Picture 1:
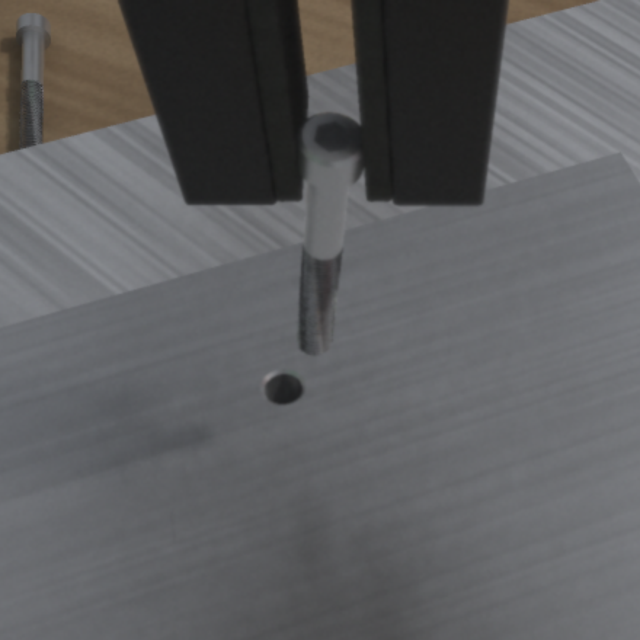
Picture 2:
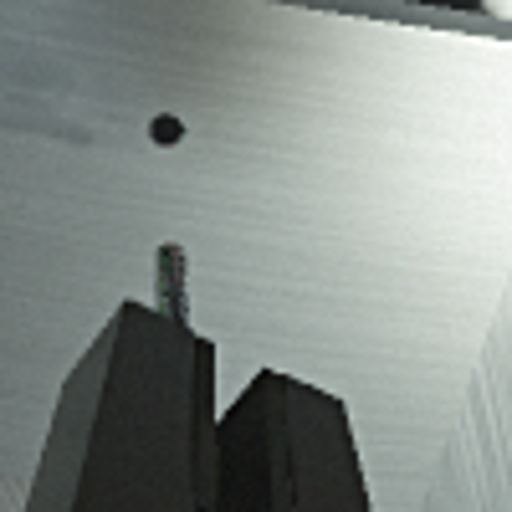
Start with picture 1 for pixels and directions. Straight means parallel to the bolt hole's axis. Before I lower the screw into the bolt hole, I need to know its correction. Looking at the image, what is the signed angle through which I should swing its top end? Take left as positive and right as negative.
6°
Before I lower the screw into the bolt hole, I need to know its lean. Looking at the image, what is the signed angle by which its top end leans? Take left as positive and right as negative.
-6°
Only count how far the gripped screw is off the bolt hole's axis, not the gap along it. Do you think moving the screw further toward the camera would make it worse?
Yes
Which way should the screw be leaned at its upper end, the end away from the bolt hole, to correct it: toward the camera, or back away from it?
Back away from it
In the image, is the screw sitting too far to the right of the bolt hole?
Yes
